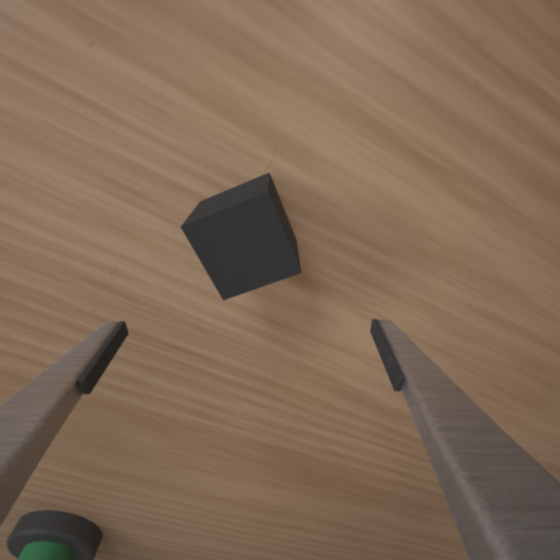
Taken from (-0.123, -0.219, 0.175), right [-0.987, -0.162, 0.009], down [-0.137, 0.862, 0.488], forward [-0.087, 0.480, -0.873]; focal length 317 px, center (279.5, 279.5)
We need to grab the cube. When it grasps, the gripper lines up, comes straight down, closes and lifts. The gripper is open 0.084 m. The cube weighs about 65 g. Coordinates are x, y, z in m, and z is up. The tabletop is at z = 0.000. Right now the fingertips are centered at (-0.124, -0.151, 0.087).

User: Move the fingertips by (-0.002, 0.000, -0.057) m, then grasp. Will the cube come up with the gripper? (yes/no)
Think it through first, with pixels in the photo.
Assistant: Open fingertips: (177, 257) and (344, 256)
Their height above the table: 0.030 m
Way in: clear.
The fingers overlap it by 0.011 m from their tips.
Width at the pads: 0.046 m
Once gripped, the pads press on it about 10° from head-on.
Weight: about 65 g
Center of mass: (247, 234), 0.009 m horizontally from the middle of where it's gripped
The pads can hold that.
Answer: yes
